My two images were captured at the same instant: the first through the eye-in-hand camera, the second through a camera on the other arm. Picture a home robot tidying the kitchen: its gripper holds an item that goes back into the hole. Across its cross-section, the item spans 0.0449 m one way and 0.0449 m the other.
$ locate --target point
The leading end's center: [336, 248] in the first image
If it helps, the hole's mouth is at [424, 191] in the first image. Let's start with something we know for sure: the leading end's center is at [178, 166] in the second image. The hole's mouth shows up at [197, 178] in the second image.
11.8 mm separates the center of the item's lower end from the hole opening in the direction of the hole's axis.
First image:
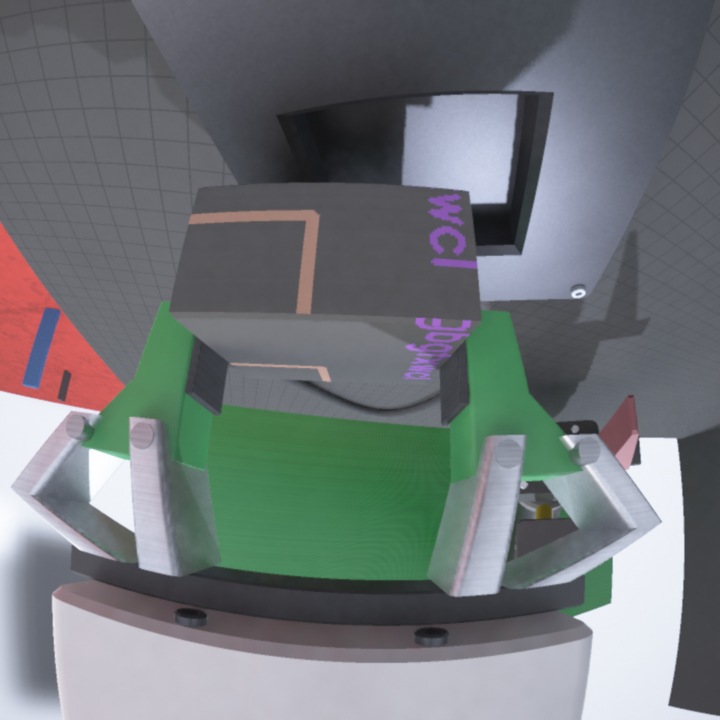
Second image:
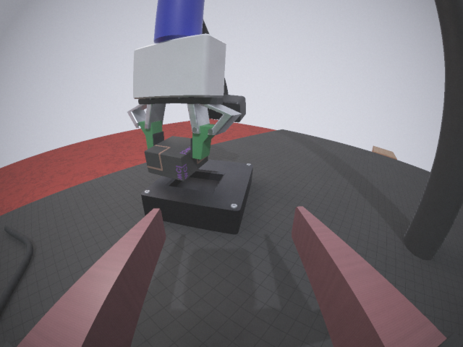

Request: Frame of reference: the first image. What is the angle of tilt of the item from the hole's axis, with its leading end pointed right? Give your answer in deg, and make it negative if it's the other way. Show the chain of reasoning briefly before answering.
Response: Leading end at [336, 248]
20 mm back along its center line: [330, 339]
If it were straight, that would be at [329, 334]
The difference has a component of 0.8 px left
At about 5.26 px/mm, that's 0.8 / 5.26 = 0.2 mm
Its tail end leans asin(0.2 / 20) = 1° that way, so its leading end points right
=> 1
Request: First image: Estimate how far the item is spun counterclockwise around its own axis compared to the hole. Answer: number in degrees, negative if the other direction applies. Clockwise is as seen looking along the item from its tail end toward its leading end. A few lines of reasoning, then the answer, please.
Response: Across its leading end, its midline runs from [236, 248] to [439, 253]
Matched to the hole, that would run from [243, 258] to [441, 242]
So it's rolled about 12° clockwise
=> -12
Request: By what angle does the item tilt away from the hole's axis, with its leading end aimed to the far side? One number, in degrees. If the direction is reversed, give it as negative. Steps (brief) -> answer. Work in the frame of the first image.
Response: Leading end at [336, 248]
20 mm back along its center line: [330, 339]
If it were straight, that would be at [329, 334]
The difference has a component of 6.2 px to the far side
At about 2.33 px/mm, that's 6.2 / 2.33 = 2.7 mm
Its tail end leans asin(2.7 / 20) = 8° that way, so its leading end points to the near side
=> -8
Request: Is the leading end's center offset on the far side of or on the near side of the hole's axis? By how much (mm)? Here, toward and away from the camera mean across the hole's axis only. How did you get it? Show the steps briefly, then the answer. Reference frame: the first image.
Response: The first image: leading end at [336, 248], hole at [424, 191]
The second image: leading end at [178, 166], hole at [197, 178]
Let g be the gap along the axis, d the offset away from the first image's camera, and s the offset to the right in the first image
s ≈ -18.6 mm
In the first image it looks 10.1 mm out along the axis: 0.69 g + 0.71 d + 0.11 s = 10.1
In the second image it looks 12.5 mm out along the axis: 0.91 g - 0.36 d - 0.2 s = 12.5
Solving: g = 11.9 mm, d = 5.6 mm
=> 5.6 mm to the far side
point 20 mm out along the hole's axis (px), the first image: [431, 266]
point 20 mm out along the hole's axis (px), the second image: [196, 160]
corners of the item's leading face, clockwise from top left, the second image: [149, 172], [174, 155], [207, 161], [183, 181]
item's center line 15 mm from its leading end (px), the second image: [176, 153]
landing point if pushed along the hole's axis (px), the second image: [179, 177]
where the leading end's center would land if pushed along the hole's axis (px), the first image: [340, 208]
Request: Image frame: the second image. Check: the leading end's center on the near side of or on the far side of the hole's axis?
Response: far side
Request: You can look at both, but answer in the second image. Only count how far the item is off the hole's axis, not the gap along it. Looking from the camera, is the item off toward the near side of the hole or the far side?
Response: Far side
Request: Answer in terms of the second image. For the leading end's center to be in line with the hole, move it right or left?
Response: right
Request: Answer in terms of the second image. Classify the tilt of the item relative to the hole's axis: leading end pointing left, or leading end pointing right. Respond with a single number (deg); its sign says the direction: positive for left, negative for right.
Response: -4
